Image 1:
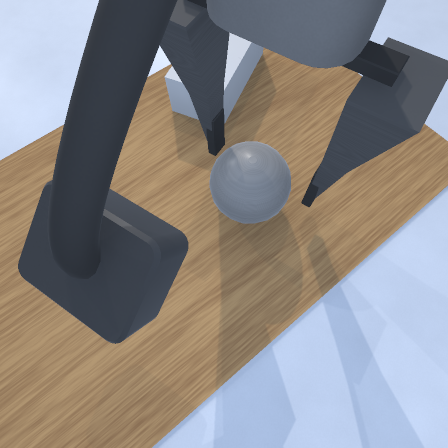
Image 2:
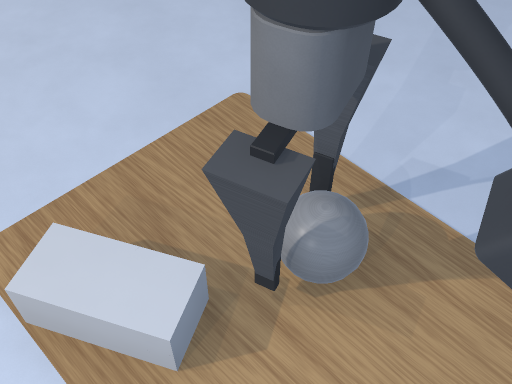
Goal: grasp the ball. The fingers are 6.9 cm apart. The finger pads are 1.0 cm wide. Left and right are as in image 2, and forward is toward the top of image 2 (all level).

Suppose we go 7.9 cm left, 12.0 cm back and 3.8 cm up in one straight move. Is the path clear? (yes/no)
no
